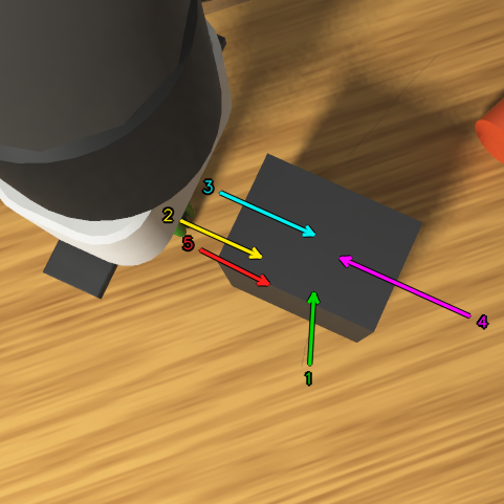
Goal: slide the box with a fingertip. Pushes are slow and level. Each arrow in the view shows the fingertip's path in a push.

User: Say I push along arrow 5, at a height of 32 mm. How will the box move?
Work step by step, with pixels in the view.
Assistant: The push goes from (201, 250) to (267, 283).
In the view, it goes mostly right.
The center of mass is at (316, 257).
The push's line passes below the center of mass.
Pushing right, below the center of mass, turns it counterclockwise.
Answer: It slides, and turns counterclockwise by about 15° (seen from above).
